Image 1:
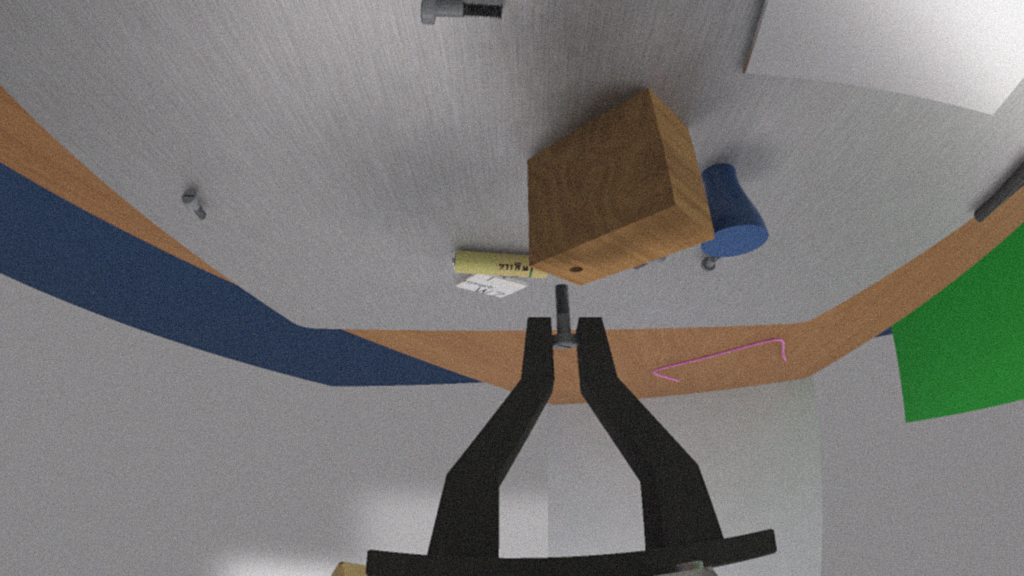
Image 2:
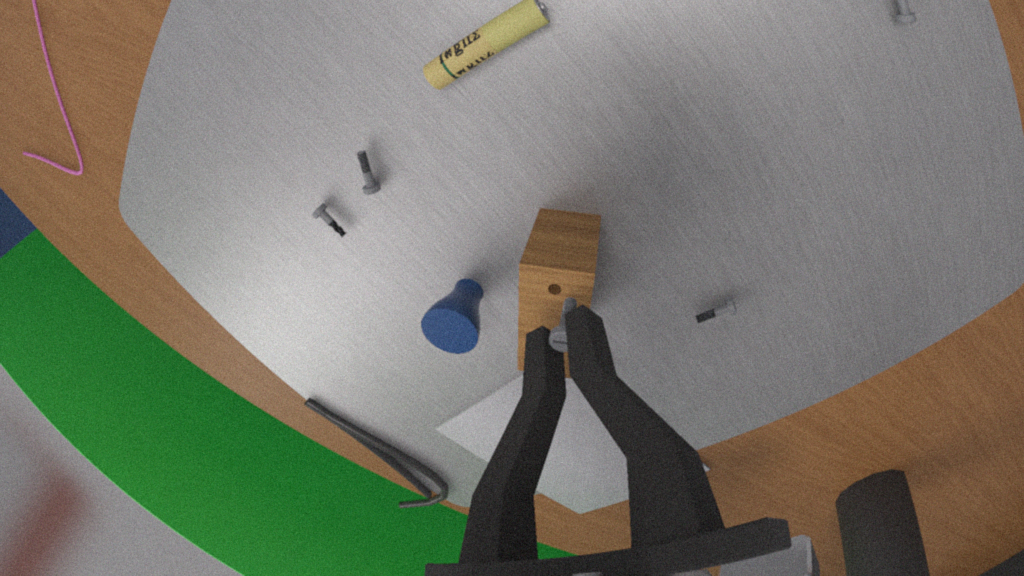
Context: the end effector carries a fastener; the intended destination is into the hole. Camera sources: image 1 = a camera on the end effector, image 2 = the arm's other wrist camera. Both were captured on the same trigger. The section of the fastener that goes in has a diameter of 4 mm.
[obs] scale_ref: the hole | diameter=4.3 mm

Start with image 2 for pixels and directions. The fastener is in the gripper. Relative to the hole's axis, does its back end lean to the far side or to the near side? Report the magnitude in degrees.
0.5° to the far side

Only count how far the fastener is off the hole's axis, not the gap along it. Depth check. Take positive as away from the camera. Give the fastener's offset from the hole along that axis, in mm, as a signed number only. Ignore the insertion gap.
-2

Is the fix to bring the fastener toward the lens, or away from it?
Away from the lens, 2 mm.
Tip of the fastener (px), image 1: [561, 286]
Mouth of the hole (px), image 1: [575, 269]
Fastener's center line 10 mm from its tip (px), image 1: [563, 319]
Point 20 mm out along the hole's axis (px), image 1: [579, 334]
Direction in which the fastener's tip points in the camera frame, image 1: [-0.01, -0.93, 0.36]
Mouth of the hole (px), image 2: [554, 289]
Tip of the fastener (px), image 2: [570, 302]
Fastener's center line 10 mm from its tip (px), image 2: [566, 324]
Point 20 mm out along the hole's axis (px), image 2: [544, 332]
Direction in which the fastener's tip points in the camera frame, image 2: [0.23, -0.60, 0.77]
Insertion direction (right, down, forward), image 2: [0.22, -0.59, 0.78]
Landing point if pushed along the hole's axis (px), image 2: [573, 289]
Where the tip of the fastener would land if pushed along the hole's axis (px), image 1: [560, 265]

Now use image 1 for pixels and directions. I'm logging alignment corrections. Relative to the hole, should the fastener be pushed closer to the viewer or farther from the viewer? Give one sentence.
It should be pushed farther from the viewer.

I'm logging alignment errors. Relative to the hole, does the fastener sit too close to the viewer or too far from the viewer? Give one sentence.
It sits too close to the viewer.
